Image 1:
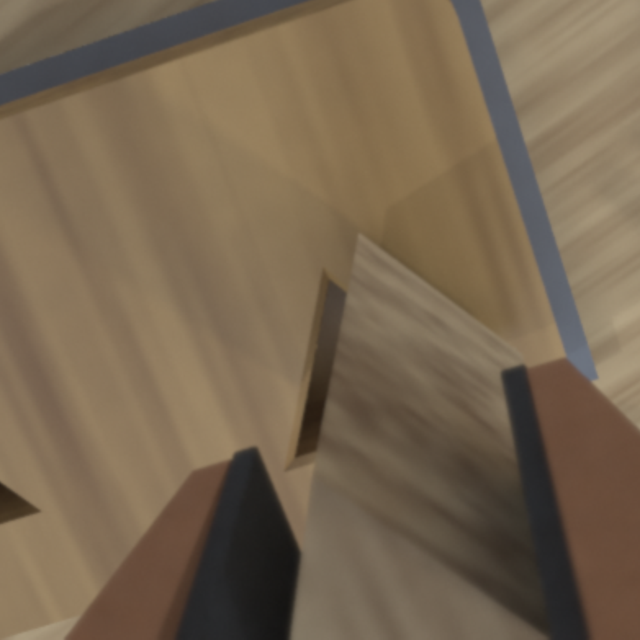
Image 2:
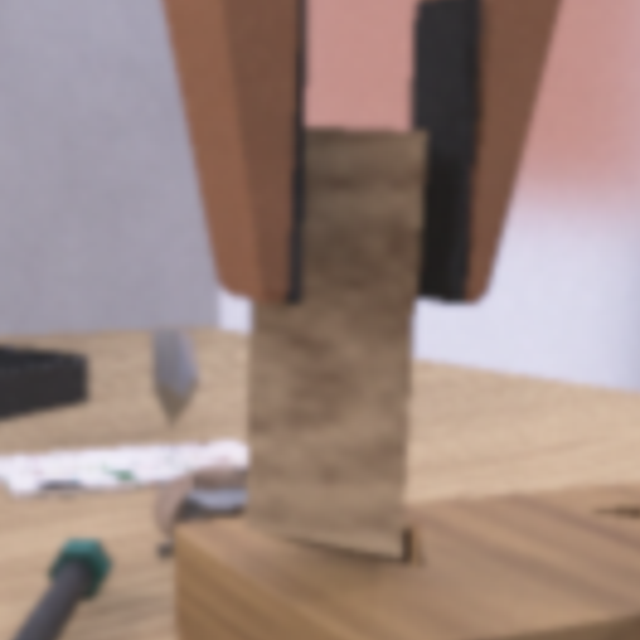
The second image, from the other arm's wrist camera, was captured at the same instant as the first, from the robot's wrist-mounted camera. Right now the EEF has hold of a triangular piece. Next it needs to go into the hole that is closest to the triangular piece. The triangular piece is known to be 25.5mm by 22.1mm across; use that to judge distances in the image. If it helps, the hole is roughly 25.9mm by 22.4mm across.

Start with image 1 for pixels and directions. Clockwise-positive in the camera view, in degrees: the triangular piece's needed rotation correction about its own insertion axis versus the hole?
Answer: 3°

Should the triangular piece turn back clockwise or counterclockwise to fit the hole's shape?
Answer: clockwise

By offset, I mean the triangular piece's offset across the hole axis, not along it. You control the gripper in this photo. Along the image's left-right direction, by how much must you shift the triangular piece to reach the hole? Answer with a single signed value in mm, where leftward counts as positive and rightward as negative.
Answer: +4.3 mm

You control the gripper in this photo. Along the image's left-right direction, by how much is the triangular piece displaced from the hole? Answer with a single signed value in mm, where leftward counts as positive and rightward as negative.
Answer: -4.3 mm

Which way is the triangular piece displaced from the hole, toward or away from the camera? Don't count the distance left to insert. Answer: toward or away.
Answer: toward

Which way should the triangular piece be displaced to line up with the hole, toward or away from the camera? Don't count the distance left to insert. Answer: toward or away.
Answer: away
